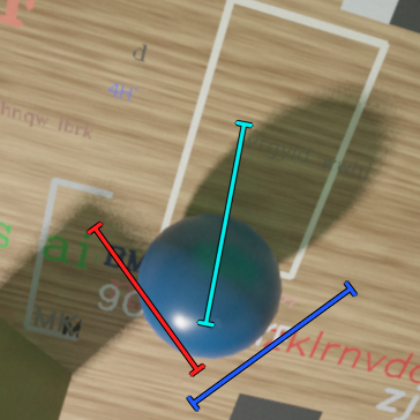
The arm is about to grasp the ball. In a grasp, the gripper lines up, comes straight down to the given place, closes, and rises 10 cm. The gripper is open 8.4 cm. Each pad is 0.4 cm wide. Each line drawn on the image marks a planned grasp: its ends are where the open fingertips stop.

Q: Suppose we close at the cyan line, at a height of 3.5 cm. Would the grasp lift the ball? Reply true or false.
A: false
